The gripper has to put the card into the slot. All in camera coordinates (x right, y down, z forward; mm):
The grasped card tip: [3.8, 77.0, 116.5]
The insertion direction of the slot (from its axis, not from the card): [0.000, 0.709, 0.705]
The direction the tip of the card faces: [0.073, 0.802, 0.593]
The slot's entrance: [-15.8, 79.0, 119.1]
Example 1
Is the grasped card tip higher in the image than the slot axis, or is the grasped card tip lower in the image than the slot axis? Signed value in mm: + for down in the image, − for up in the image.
+0.4

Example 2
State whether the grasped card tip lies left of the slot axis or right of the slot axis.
Right

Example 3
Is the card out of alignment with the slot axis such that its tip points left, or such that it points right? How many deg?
Right, 4°

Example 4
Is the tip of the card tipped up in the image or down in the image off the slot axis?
Down
